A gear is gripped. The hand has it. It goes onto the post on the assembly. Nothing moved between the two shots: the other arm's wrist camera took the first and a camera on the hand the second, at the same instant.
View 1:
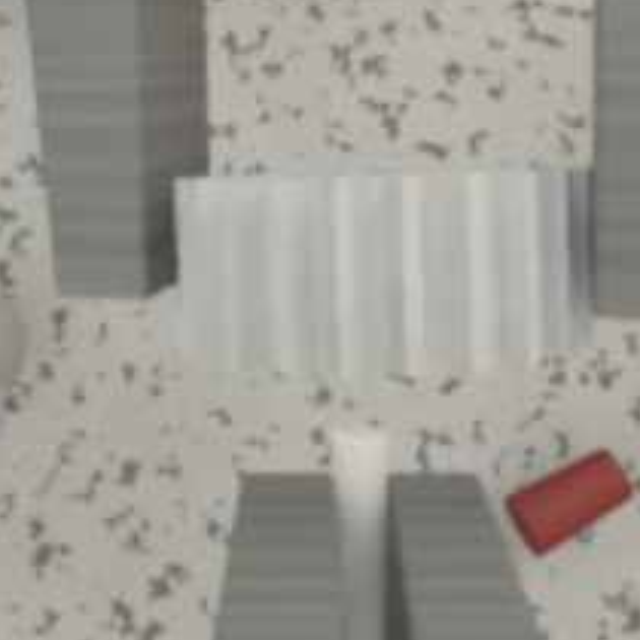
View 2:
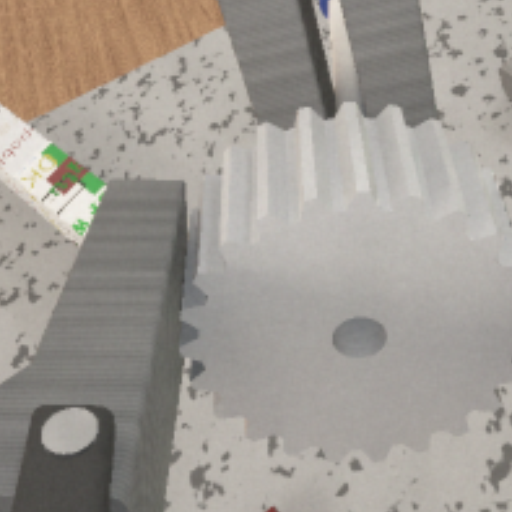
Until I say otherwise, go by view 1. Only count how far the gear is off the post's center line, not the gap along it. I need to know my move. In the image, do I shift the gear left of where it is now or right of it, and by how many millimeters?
Left of it, 2.5 mm

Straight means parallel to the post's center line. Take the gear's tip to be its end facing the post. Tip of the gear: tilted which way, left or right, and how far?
2° to the right

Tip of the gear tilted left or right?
Right

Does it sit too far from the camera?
No.
